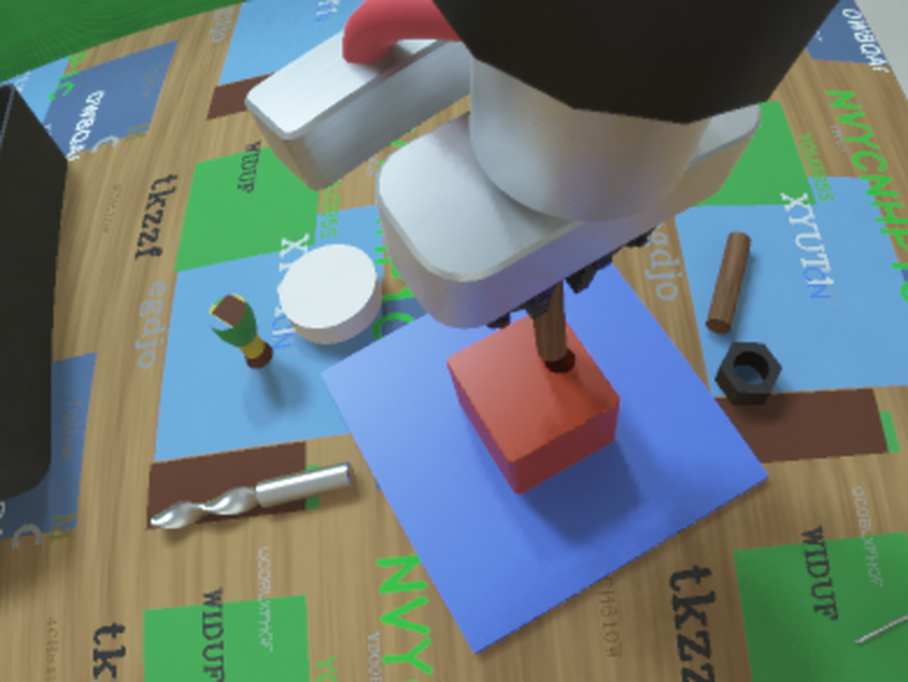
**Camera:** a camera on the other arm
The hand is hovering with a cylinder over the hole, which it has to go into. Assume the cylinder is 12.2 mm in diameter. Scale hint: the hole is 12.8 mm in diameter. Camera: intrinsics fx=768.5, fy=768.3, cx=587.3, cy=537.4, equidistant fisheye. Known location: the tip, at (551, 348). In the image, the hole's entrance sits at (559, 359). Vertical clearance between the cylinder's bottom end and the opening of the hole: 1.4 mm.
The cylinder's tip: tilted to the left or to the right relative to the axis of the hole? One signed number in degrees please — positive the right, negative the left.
1.4
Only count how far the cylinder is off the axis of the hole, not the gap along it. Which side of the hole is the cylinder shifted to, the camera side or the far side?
The far side, 4.6 mm.
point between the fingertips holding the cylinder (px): (544, 281)
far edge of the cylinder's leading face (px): (551, 335)
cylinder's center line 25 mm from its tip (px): (548, 313)
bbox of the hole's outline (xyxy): [543, 346, 575, 373]
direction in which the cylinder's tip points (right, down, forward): [0.00, 0.30, 0.95]
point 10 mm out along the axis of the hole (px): (559, 347)
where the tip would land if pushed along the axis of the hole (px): (551, 350)
